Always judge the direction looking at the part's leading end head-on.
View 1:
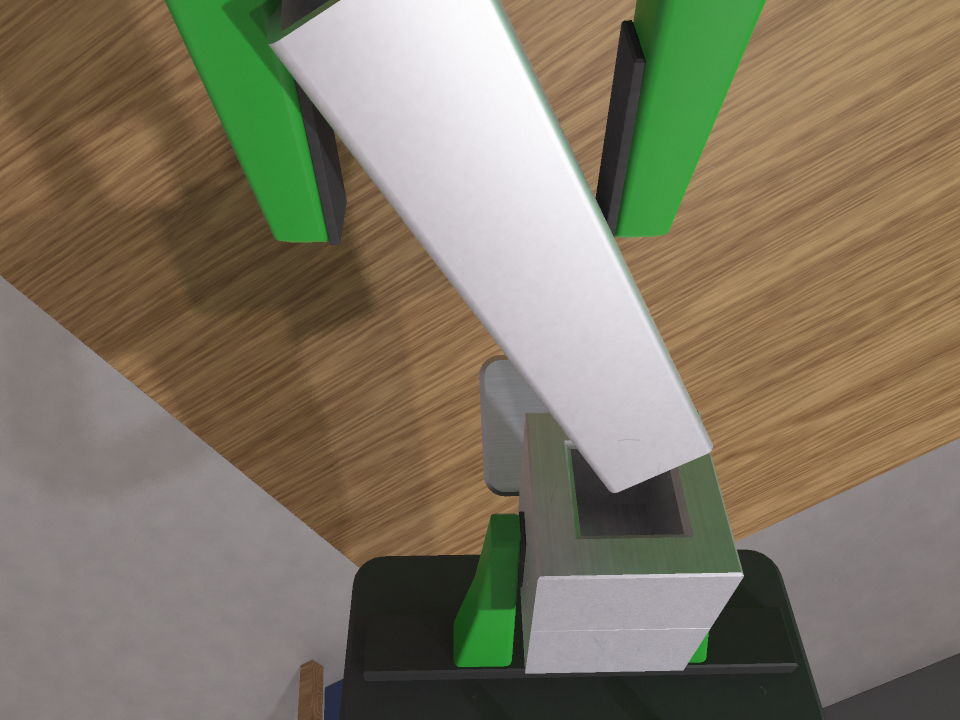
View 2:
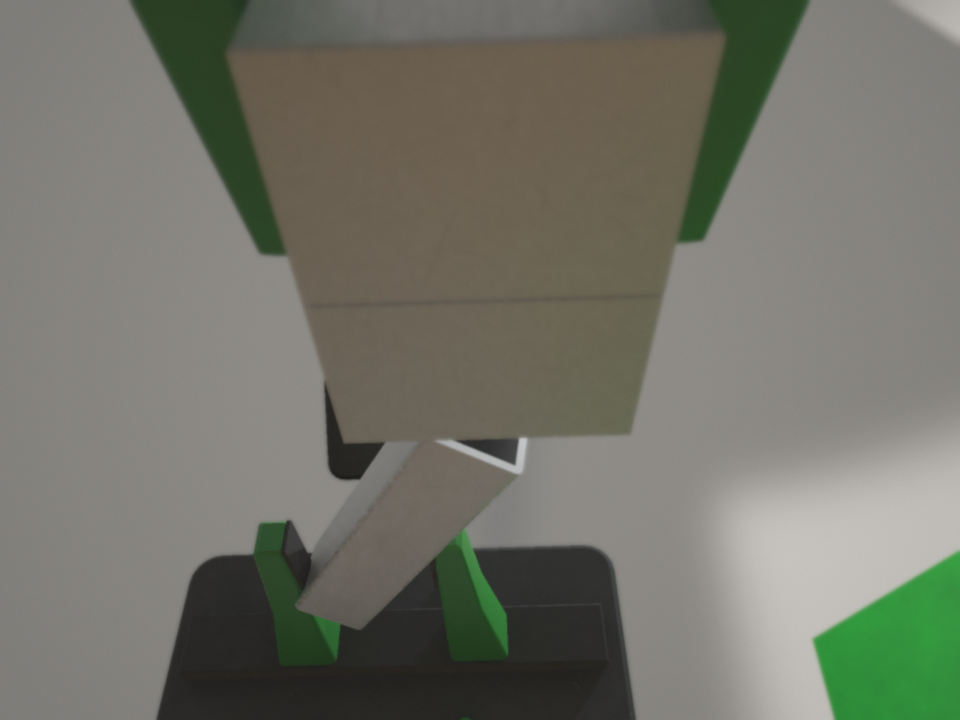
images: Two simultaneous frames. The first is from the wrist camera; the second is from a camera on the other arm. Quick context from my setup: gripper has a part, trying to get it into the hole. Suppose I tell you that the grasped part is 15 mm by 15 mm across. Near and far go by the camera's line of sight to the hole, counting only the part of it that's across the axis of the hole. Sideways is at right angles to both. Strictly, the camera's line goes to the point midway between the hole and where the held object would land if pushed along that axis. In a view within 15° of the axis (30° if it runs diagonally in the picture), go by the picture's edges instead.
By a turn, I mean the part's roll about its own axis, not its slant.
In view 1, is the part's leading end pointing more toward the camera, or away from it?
Away
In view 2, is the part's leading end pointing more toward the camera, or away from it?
Toward
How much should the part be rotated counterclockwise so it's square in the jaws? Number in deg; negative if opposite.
11
